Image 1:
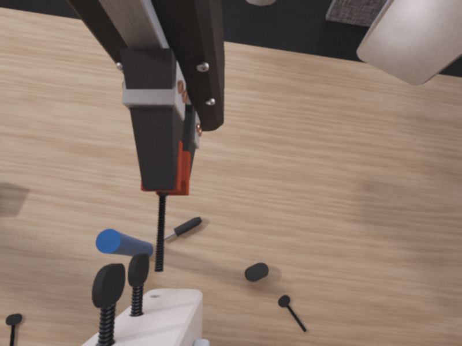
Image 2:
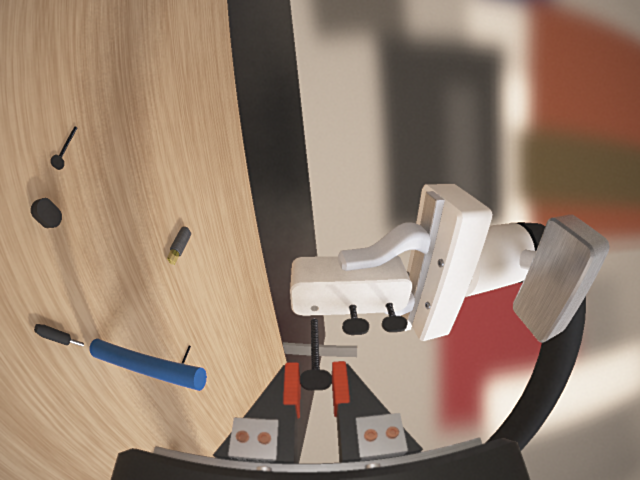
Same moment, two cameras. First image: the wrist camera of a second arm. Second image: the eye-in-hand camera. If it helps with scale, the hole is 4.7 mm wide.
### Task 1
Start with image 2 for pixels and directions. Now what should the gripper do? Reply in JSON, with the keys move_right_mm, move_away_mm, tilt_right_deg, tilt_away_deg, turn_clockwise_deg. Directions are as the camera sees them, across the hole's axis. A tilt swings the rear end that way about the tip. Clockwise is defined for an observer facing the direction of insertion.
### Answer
{"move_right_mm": 0.3, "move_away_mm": 0.8, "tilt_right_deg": 0, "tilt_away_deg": 0, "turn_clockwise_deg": 0}
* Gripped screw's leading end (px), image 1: (158, 271)
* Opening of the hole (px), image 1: (155, 296)
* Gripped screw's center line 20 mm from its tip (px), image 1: (161, 223)
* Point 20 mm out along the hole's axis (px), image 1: (158, 246)
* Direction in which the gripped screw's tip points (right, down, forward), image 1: [-0.01, 0.99, -0.16]
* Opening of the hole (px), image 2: (314, 308)
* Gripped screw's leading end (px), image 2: (314, 320)
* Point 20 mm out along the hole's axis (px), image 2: (315, 336)
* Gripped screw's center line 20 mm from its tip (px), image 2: (315, 350)
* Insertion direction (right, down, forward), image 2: [-0.02, -0.51, 0.86]
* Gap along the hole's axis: 10 mm
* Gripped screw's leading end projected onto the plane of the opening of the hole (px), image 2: (313, 307)
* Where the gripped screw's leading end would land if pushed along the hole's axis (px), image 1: (157, 295)
